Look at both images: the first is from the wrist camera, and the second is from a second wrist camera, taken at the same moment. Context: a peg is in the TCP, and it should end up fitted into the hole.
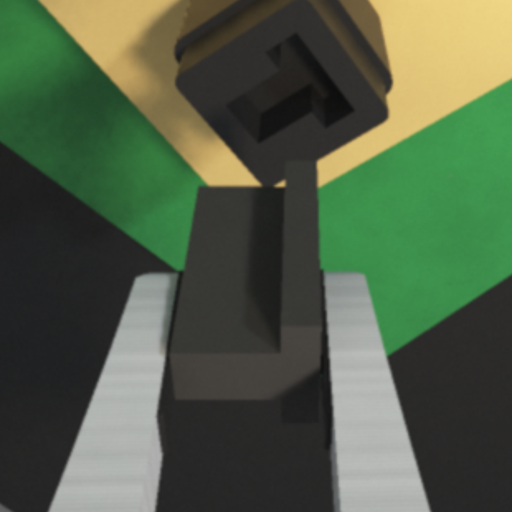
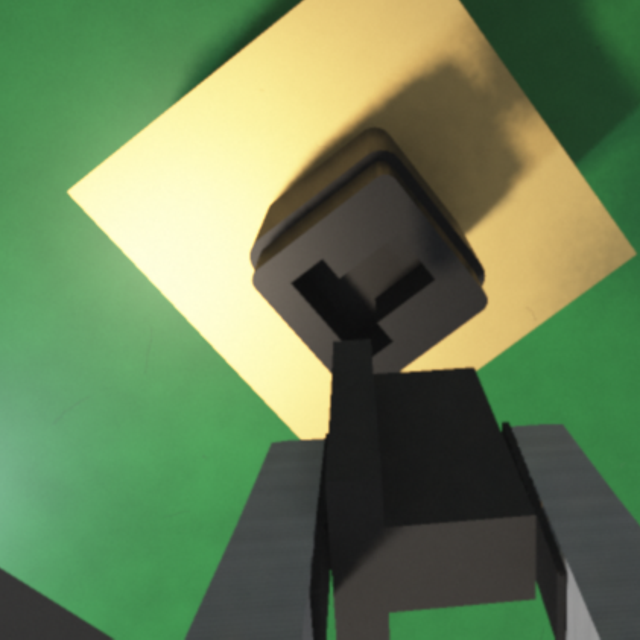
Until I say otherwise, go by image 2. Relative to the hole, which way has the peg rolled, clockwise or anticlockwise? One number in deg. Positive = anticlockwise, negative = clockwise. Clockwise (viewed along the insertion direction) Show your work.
Across its tip, its midline runs from (337, 406) to (474, 397)
Matched to the hole, that would run from (352, 442) to (461, 360)
So it's rolled about 35° clockwise
Final answer: -35
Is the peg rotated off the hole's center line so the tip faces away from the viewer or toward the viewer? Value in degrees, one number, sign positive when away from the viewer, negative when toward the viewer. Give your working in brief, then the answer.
If it were straight, the peg would be seen about 29° from end-on
It's seen about 26° from end-on
Its back end leans 29 - 26 = 3° toward the viewer, so its tip points away from the viewer
Final answer: 3
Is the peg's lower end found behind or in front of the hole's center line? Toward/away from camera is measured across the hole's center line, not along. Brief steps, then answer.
Image 2: tip at (406, 401), hole at (371, 291)
Image 1: tip at (258, 207), hole at (283, 99)
Let g be the gap along the axis, d the offset away from image 2's camera, and s the offset to the right in image 2
s ≈ 3.0 mm
In image 2 it looks 14.7 mm out along the axis: 0.35 g + 0.94 d - 0.03 s = 14.7
In image 1 it looks 16.9 mm out along the axis: 0.48 g - 0.87 d + 0.1 s = 16.9
Solving: g = 37.7 mm, d = 1.7 mm
Final answer: Behind
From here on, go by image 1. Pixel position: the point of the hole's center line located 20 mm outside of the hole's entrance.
(281, 153)
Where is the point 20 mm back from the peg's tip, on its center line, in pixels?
(251, 302)
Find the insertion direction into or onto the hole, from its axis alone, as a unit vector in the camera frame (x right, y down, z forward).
[-0.02, -0.53, 0.85]
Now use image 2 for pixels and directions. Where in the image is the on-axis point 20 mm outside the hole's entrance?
(376, 336)
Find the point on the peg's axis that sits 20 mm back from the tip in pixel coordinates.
(421, 487)
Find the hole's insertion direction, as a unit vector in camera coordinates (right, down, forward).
[-0.09, -0.27, 0.96]
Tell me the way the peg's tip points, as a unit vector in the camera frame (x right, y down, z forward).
[-0.08, -0.22, 0.97]
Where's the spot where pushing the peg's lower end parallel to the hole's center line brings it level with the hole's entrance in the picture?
(389, 297)
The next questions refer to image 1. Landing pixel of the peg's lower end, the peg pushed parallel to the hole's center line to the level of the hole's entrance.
(267, 92)
